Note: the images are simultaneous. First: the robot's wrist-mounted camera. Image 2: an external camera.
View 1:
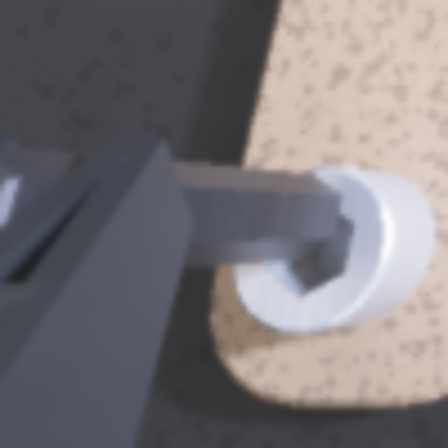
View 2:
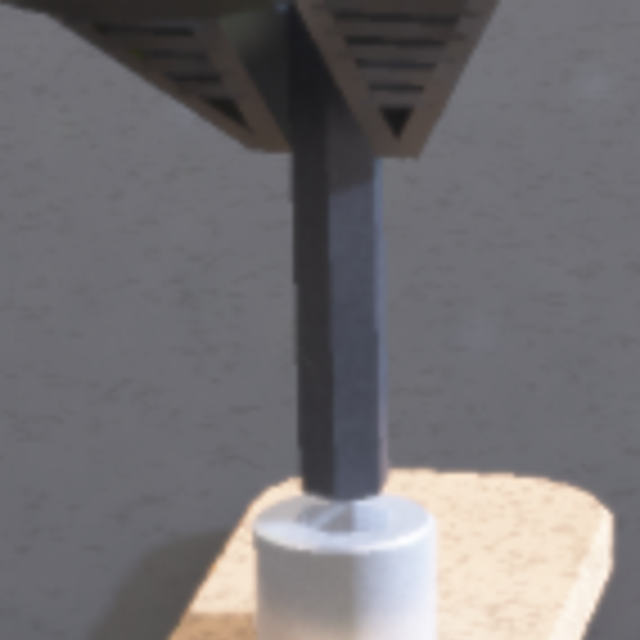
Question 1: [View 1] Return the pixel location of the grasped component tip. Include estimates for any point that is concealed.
(305, 216)

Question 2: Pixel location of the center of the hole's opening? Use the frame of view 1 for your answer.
(310, 248)

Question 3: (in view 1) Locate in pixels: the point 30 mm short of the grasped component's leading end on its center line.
(65, 213)

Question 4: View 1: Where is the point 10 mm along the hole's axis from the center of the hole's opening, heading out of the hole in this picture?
(248, 250)

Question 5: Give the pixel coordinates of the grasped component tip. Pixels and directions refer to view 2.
(344, 489)

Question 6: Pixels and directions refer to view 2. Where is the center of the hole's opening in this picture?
(343, 517)

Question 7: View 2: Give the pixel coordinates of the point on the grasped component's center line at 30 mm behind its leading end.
(335, 108)

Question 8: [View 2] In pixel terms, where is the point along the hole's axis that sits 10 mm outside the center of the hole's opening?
(340, 393)

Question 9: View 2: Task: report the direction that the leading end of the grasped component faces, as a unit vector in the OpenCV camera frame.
[-0.01, 0.87, 0.49]

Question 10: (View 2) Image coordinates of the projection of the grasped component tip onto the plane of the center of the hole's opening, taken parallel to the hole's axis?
(345, 506)

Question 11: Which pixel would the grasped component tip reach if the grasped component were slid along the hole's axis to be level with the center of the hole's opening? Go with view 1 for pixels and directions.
(313, 216)

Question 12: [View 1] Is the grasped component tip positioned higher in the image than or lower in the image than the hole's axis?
higher

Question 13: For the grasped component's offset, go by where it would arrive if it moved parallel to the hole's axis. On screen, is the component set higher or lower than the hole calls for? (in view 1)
higher

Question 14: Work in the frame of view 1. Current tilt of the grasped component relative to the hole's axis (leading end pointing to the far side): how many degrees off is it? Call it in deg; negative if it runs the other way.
0

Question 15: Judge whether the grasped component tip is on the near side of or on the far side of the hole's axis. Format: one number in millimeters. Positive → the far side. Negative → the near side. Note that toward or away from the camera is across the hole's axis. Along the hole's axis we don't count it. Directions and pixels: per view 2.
3
